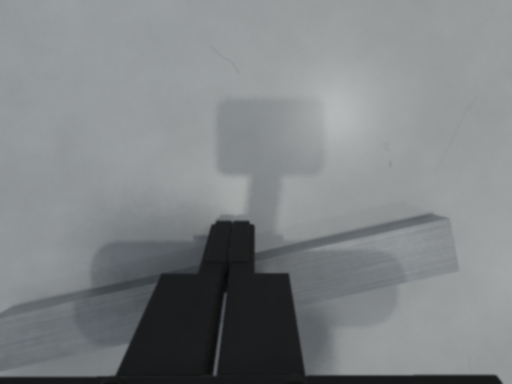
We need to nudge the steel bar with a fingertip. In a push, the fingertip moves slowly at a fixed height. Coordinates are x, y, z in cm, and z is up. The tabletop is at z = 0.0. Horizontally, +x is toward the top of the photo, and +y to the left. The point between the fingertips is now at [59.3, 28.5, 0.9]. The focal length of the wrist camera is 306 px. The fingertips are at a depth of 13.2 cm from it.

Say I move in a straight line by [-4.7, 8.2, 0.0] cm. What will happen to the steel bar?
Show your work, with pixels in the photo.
The push goes from [233, 234] to [49, 338].
In the photo, it goes mostly left.
The center of mass is at [222, 289].
The push's line passes above the center of mass.
Pushing left, above the center of mass, turns it counterclockwise.
Answer: It slides, and turns counterclockwise by about 10° (seen from above).
